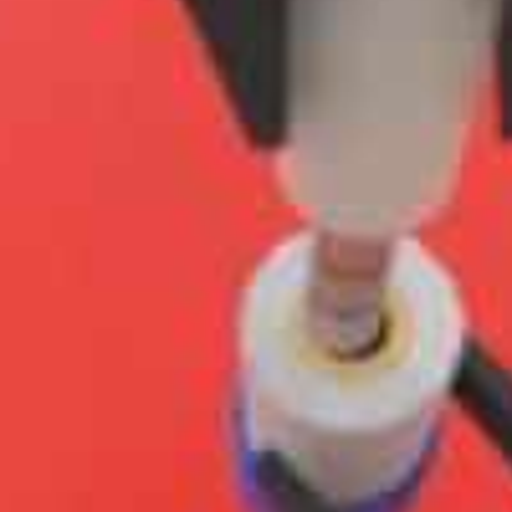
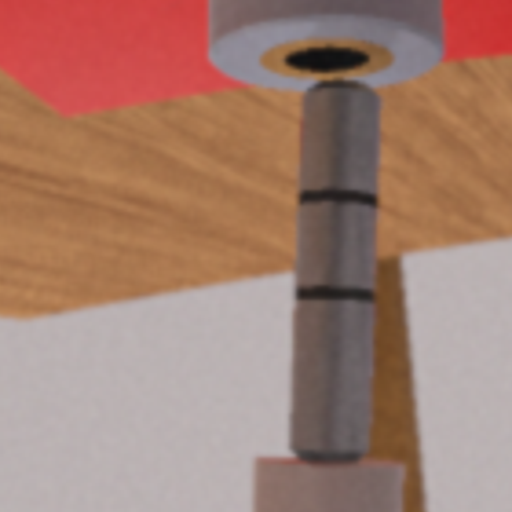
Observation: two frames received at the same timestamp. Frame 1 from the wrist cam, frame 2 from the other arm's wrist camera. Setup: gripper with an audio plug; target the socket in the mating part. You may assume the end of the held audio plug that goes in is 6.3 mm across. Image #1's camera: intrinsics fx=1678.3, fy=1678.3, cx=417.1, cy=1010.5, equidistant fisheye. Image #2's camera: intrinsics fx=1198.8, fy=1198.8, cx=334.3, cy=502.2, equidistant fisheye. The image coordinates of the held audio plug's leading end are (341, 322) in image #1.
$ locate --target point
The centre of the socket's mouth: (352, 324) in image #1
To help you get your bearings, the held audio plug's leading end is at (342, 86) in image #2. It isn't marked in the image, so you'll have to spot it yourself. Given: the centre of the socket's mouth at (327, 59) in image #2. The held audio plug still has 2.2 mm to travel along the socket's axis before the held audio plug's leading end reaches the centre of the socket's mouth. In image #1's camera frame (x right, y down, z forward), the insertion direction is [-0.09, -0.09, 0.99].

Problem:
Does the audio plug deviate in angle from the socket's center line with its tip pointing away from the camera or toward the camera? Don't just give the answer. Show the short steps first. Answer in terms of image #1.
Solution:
Tip at (341, 322)
30 mm back along its center line: (367, 160)
If it were straight, that would be at (361, 186)
The difference has a component of 27.2 px away from the camera
At about 13.37 px/mm, that's 27.2 / 13.37 = 2.0 mm
Its back end leans asin(2.0 / 30) = 4° that way, so its tip points toward the camera
=> toward
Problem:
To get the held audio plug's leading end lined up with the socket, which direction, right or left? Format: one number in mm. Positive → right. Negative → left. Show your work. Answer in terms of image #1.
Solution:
Tip at (341, 322), socket at (352, 324)
Gap along the axis ≈ 2.2 mm
Pushed straight in, it lands at (339, 330)
Its miss has a component of 11.3 px left
Scale that way ≈ 11.85 px/mm
Offset = 11.3 / 11.85 = 1.0 mm
=> 1.0
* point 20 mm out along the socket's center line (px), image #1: (366, 242)
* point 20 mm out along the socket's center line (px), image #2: (331, 305)
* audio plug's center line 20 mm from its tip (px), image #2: (333, 334)
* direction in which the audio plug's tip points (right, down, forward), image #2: [0.04, -1.00, -0.09]
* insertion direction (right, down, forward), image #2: [-0.02, -1.00, -0.05]
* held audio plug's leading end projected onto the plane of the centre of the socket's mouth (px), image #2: (341, 60)
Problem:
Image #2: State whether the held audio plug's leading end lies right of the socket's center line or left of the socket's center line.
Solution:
right
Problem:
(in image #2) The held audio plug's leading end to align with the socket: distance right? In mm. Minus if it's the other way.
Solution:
-1.2
